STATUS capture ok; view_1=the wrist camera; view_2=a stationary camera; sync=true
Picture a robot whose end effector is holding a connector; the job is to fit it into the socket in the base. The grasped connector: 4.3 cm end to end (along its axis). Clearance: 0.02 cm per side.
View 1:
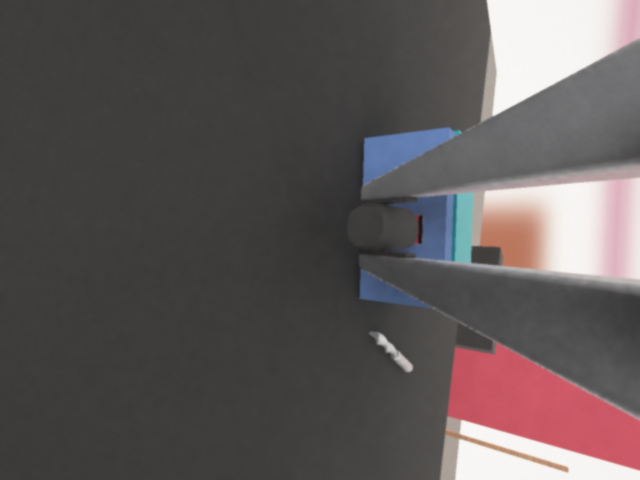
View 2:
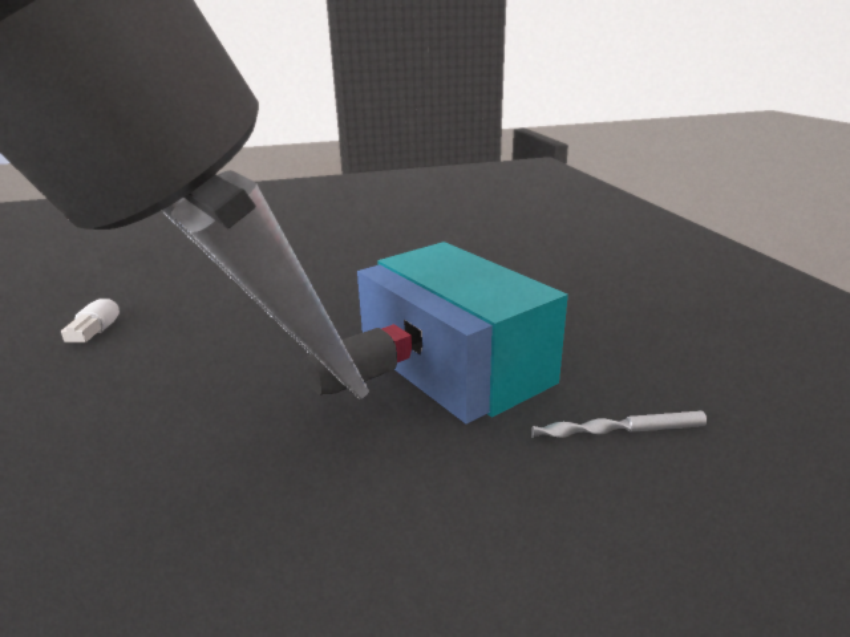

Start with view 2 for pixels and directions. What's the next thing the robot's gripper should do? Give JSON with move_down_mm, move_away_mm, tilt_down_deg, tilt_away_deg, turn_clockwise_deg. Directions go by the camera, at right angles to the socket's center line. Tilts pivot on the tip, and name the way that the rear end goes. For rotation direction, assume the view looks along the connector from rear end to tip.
{"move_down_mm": 0.0, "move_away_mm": 0.0, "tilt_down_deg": 0, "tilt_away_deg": 0, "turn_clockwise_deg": 0}
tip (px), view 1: [405, 229]
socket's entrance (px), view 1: [409, 229]
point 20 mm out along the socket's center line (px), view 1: [393, 228]
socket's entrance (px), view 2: [413, 338]
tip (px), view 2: [403, 341]
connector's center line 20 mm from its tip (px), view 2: [363, 357]
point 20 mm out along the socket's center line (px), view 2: [374, 352]
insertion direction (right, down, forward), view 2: [0.81, -0.29, 0.52]
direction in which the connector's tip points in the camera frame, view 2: [0.80, -0.29, 0.52]
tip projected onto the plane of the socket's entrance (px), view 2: [413, 338]
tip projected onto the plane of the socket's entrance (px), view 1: [409, 229]
